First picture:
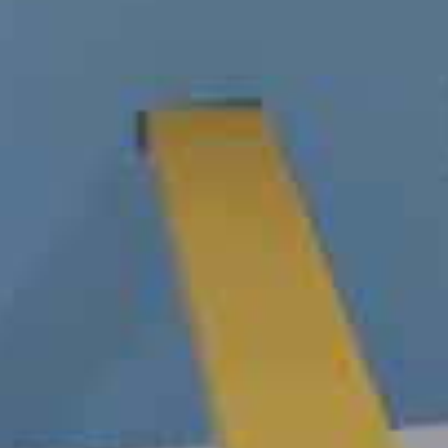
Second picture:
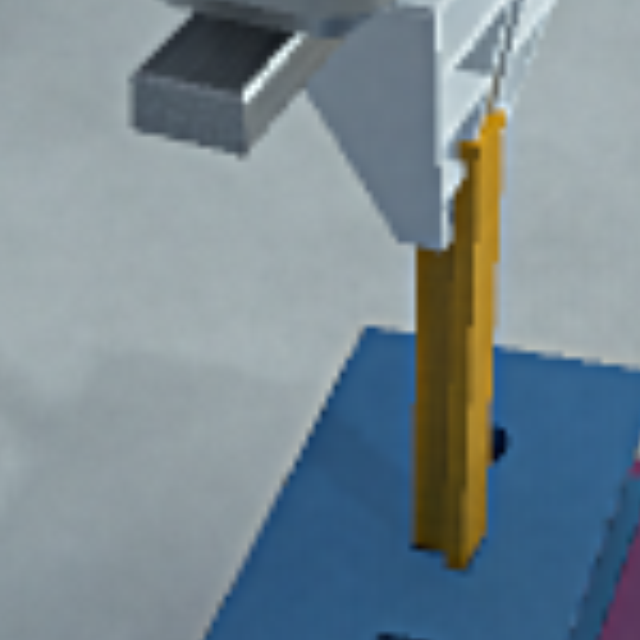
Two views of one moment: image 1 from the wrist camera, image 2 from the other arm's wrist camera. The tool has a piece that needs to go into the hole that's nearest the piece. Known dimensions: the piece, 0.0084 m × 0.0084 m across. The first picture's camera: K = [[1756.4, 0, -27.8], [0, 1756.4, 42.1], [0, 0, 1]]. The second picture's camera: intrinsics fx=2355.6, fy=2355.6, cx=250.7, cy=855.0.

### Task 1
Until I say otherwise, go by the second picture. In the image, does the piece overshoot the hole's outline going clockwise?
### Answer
Yes.
